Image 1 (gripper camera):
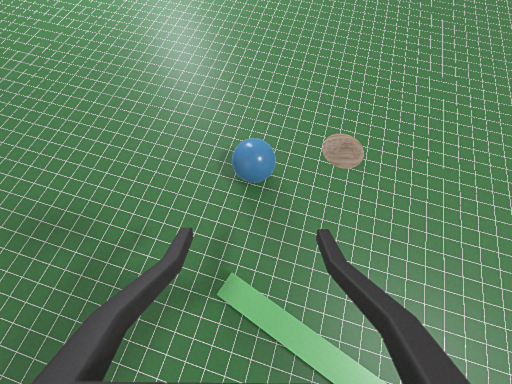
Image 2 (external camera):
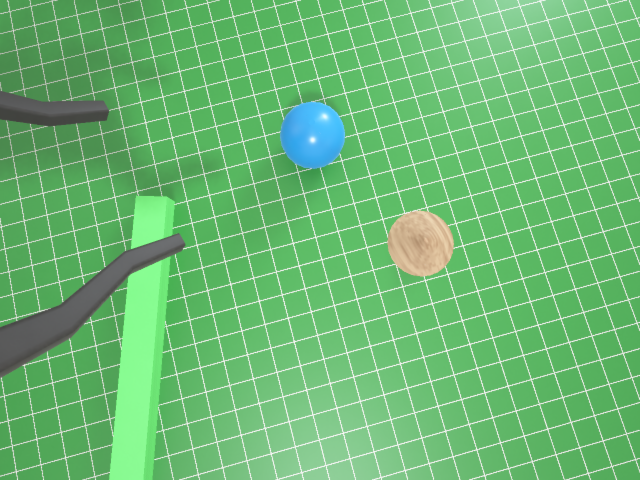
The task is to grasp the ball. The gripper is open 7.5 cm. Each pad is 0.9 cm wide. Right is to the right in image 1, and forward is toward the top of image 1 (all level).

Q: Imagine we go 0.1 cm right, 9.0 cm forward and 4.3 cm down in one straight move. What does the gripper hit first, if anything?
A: Nothing
